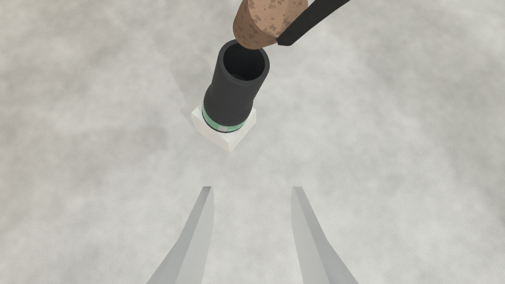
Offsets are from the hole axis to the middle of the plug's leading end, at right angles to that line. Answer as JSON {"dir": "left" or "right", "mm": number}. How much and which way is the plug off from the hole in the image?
{"dir": "left", "mm": 2.5}
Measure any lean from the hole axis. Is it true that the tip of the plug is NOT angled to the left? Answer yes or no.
no
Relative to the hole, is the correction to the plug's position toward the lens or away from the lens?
Toward the lens
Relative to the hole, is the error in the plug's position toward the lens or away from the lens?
Away from the lens
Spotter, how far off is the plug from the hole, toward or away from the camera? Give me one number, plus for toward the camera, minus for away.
-3.4 mm
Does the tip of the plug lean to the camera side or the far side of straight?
It leans to the far side, by 18°.
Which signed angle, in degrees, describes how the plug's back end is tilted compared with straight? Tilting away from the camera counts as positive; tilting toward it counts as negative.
-18°
